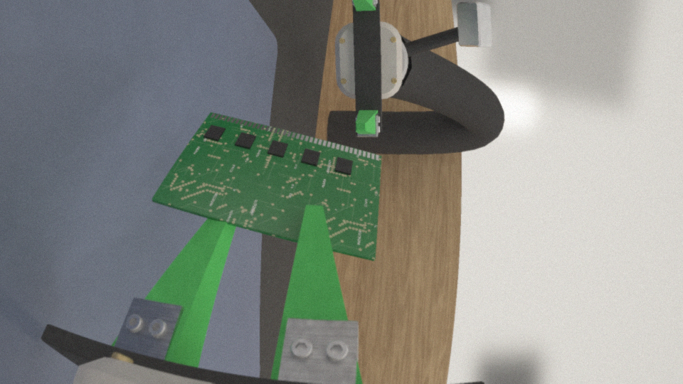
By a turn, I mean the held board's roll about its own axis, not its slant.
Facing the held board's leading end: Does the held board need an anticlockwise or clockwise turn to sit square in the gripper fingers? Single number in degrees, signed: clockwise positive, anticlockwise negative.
17

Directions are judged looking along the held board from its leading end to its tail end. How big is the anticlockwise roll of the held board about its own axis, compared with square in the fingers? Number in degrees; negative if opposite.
17

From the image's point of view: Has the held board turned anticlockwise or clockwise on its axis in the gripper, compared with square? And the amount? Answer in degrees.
clockwise, 17°
